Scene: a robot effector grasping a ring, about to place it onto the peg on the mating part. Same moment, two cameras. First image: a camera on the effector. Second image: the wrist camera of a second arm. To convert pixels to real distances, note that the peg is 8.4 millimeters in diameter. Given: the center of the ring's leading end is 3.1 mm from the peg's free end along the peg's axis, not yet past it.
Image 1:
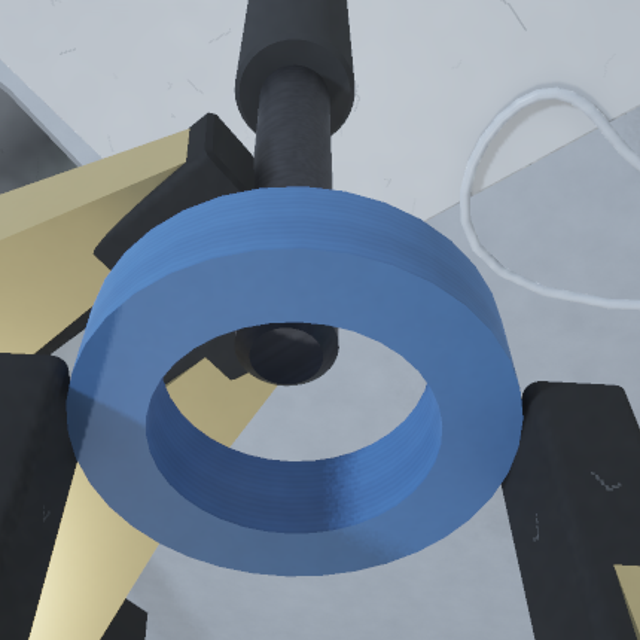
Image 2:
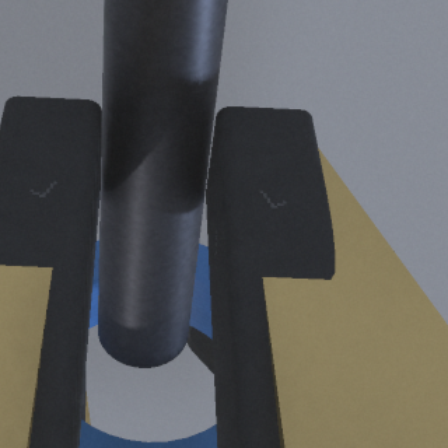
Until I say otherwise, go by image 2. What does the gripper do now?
It's lined up and straight, so slide it straight on.
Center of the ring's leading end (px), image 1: (294, 367)
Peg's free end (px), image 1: (286, 357)
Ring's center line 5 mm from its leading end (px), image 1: (294, 413)
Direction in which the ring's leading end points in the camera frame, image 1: [0.02, -0.64, 0.77]
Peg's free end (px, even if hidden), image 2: (142, 338)
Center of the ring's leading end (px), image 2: (149, 346)
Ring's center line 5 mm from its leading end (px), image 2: (147, 378)
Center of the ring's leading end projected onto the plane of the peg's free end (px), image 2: (151, 326)
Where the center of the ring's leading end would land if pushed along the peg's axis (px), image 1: (295, 341)

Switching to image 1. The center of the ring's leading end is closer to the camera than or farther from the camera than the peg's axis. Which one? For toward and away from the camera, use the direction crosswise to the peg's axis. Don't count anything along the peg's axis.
Closer
